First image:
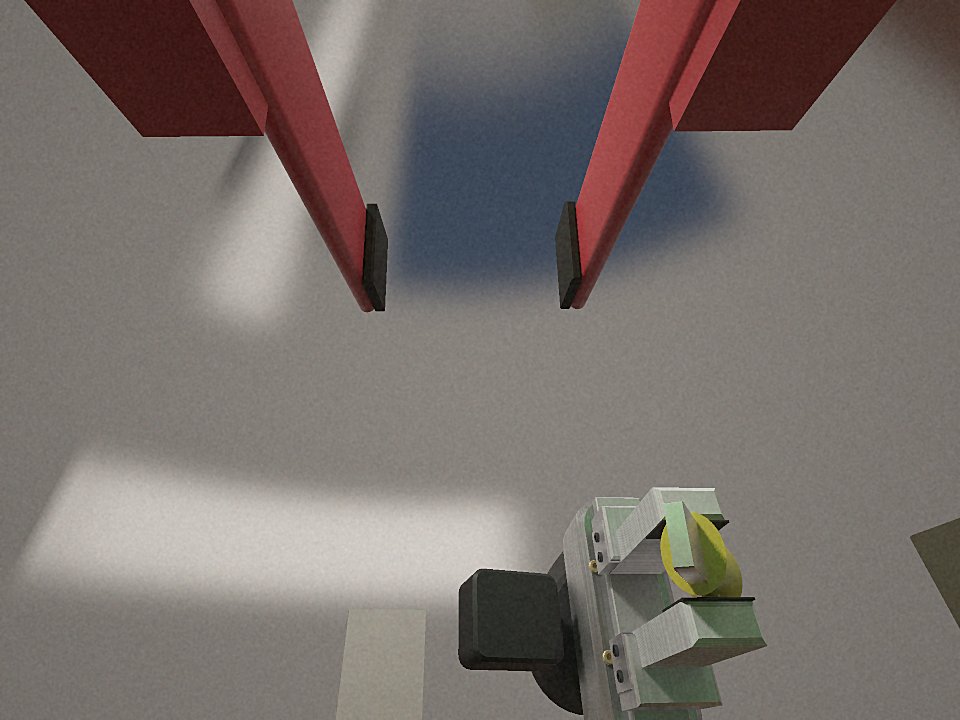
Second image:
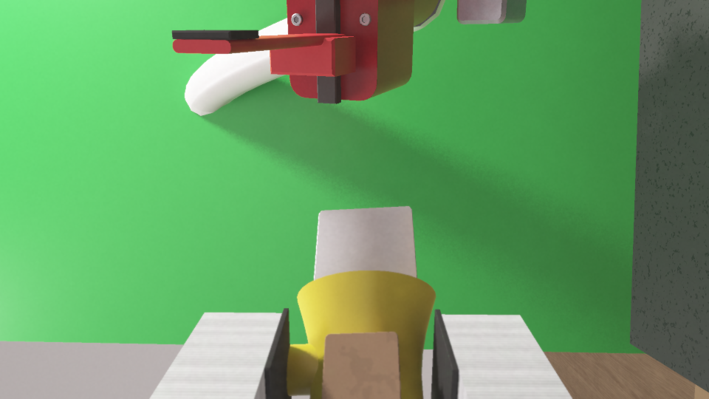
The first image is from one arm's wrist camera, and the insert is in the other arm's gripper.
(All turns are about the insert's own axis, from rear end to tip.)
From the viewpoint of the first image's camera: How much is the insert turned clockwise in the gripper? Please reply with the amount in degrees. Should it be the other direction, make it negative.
5.0
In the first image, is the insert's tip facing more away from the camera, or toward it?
Toward
